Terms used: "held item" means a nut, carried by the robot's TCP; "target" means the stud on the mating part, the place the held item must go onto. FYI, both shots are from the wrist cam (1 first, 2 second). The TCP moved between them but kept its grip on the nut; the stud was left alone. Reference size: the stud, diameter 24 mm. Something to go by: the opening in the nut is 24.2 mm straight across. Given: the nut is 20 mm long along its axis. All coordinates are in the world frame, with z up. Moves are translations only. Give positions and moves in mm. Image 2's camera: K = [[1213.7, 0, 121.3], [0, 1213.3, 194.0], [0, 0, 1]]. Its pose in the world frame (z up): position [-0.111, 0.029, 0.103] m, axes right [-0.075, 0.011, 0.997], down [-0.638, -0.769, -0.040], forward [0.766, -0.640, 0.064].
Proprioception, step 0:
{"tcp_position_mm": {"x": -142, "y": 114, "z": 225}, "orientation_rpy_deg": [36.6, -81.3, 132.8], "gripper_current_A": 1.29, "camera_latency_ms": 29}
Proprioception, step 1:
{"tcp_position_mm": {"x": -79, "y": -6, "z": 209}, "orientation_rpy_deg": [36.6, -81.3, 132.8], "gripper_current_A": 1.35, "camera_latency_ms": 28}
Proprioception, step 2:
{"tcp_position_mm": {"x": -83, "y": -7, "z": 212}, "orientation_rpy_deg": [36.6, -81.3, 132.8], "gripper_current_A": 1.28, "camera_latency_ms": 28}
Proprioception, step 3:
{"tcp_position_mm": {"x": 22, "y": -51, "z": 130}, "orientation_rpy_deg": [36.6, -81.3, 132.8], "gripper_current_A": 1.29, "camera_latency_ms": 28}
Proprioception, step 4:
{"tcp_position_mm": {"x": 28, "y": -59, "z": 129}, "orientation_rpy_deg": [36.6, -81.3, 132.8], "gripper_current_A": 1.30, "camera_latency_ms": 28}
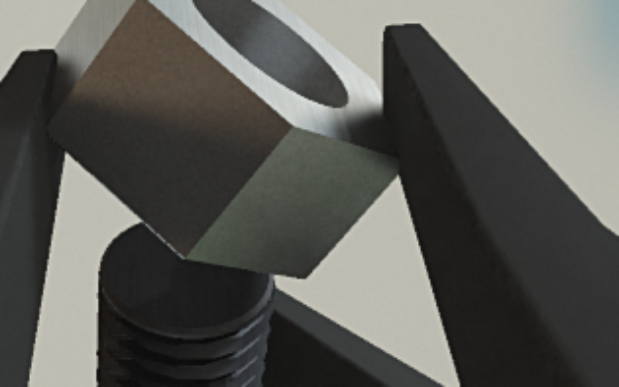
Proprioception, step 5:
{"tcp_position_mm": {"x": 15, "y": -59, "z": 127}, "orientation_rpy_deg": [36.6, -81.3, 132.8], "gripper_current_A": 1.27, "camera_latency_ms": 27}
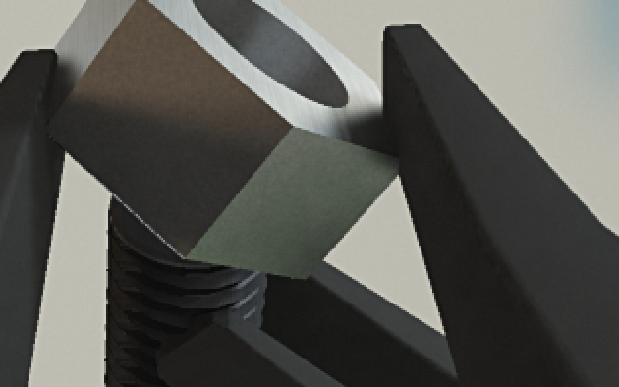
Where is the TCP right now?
{"x": 15, "y": -59, "z": 127}
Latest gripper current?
1.27 A
